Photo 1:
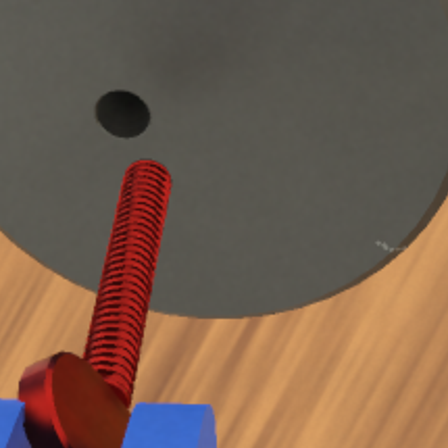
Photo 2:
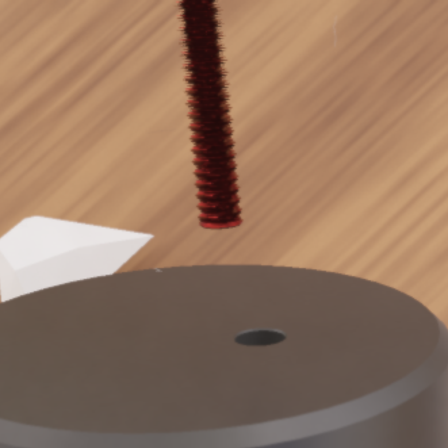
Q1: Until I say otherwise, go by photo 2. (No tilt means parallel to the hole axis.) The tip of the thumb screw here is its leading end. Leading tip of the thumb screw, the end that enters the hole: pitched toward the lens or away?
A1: Toward the lens

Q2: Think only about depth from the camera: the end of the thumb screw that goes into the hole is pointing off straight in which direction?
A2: Toward the camera

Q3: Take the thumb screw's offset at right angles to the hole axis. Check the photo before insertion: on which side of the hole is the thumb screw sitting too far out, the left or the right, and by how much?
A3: The left, 2.6 mm

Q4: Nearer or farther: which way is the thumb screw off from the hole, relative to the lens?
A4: Farther
